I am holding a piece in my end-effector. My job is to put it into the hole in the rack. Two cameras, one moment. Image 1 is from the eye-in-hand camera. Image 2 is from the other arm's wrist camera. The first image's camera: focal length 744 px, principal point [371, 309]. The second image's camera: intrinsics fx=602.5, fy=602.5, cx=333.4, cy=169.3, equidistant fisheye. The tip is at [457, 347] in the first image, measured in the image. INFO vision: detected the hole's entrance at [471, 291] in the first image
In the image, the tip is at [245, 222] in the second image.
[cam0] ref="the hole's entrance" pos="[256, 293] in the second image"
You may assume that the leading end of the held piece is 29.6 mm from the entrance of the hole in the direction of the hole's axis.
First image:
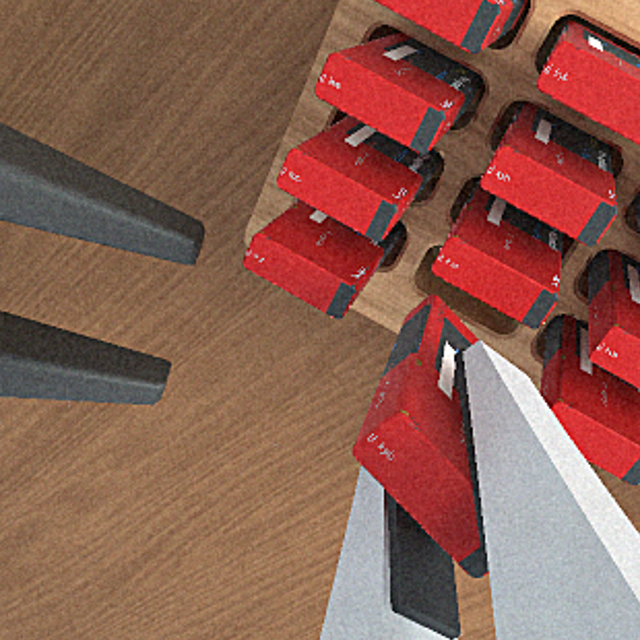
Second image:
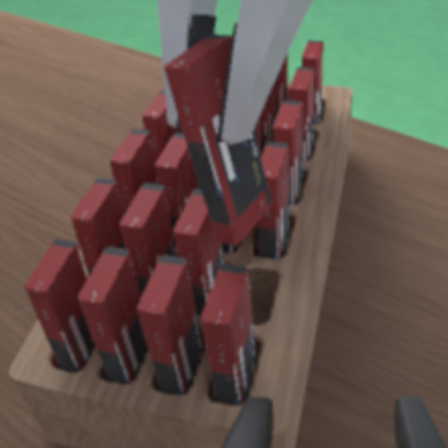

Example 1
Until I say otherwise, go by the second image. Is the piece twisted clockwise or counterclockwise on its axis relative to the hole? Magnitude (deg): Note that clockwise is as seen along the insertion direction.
clockwise, 19 deg
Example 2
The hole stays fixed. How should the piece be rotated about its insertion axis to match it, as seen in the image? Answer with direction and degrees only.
counterclockwise 19 degrees
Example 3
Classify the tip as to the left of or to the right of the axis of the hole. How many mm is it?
left, 2 mm
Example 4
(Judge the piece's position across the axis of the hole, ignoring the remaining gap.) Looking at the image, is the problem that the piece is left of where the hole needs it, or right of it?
It's left of it.
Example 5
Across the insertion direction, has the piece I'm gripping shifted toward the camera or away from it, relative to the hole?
It has shifted away from the camera.
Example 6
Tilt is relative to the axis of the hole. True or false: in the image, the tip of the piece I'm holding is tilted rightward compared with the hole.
True
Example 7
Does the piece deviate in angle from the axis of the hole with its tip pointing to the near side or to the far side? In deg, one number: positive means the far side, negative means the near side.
-4
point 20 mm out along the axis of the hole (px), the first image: [456, 331]
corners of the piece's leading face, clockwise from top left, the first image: [401, 318], [433, 290], [512, 375], [480, 402]
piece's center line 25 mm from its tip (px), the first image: [450, 398]
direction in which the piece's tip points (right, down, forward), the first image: [0.15, -0.25, 0.96]
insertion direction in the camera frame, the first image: [0.26, -0.40, 0.88]
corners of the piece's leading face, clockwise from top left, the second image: [253, 199], [274, 203], [237, 246], [215, 241]
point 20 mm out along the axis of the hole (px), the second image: [253, 248]
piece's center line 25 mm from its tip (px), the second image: [224, 149]
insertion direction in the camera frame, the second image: [-0.04, 0.81, 0.58]
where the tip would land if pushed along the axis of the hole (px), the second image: [250, 291]
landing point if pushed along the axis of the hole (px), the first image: [478, 286]
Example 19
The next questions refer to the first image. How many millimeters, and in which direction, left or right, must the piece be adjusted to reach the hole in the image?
1 mm, left
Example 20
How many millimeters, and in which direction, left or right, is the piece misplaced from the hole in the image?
1 mm, right
